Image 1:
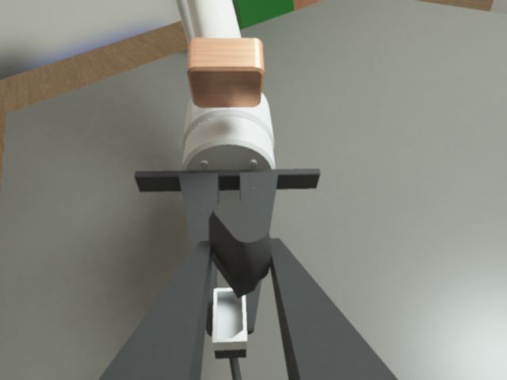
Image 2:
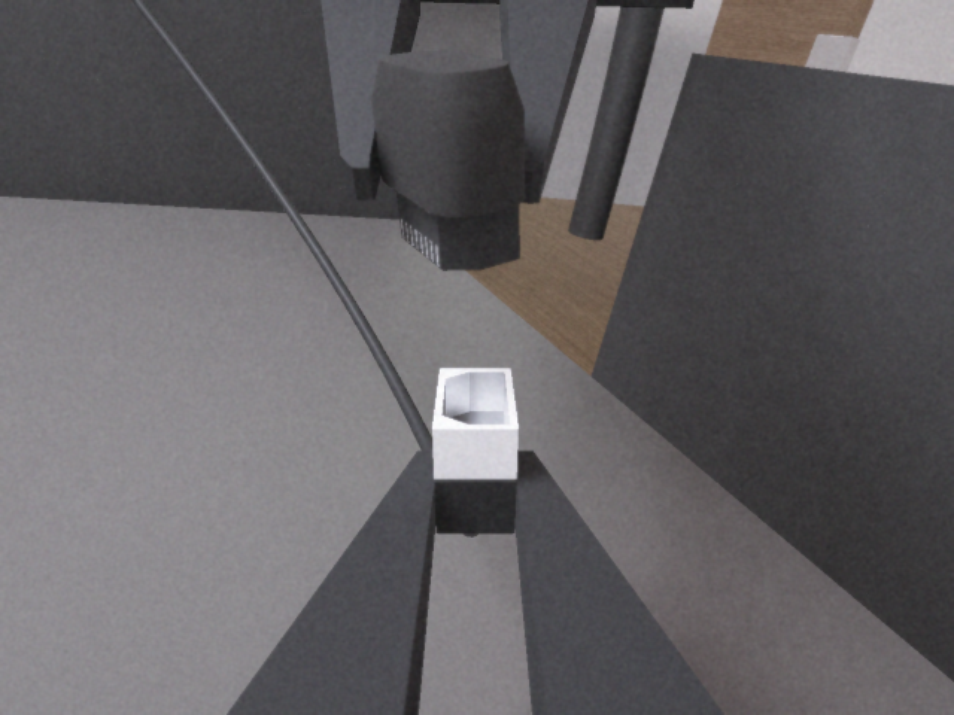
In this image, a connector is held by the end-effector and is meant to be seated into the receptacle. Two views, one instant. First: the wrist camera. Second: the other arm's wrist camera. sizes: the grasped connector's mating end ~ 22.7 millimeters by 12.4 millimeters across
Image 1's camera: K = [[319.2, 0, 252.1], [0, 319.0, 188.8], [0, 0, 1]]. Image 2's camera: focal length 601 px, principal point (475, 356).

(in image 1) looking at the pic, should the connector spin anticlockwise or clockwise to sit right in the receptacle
clockwise

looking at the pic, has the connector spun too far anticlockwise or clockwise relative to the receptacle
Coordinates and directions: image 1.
anticlockwise

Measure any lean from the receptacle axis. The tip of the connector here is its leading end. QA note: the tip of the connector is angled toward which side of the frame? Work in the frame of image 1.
Left

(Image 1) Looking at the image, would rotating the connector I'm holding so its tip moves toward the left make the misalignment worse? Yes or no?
Yes

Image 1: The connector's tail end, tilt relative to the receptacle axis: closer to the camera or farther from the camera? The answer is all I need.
farther

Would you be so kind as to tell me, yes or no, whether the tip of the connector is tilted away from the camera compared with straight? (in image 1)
No

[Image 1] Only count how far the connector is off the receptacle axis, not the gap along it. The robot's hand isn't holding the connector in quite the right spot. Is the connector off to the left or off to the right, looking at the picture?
It's off to the right.

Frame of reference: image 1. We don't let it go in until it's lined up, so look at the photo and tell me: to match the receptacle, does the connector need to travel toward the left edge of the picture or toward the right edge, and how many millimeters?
Toward the left edge, 3.8 mm

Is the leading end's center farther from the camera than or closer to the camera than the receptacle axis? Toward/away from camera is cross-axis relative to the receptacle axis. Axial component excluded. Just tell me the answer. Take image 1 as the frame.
farther

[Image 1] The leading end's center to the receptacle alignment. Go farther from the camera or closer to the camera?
closer
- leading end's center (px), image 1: (237, 272)
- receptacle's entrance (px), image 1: (229, 313)
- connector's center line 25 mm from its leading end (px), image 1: (239, 227)
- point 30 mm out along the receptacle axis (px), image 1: (228, 282)
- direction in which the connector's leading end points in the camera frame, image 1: [-0.07, 0.82, 0.57]
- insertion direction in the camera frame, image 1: [-0.03, 0.70, 0.71]
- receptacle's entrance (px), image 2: (475, 395)
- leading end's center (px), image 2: (453, 245)
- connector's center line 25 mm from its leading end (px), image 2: (442, 88)
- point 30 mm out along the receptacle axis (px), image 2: (475, 245)
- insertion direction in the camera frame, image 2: [0.00, 0.92, 0.40]
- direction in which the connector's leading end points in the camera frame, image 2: [0.05, 0.83, 0.55]
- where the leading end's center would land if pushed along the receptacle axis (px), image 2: (455, 405)
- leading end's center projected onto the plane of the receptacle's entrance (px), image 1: (237, 305)

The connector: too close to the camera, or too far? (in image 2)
Too close

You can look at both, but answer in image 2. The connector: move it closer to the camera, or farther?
Farther

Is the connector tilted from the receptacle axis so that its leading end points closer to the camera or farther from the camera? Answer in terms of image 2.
farther

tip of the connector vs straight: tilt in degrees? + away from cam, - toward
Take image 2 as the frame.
+10°

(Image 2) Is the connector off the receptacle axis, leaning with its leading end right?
yes
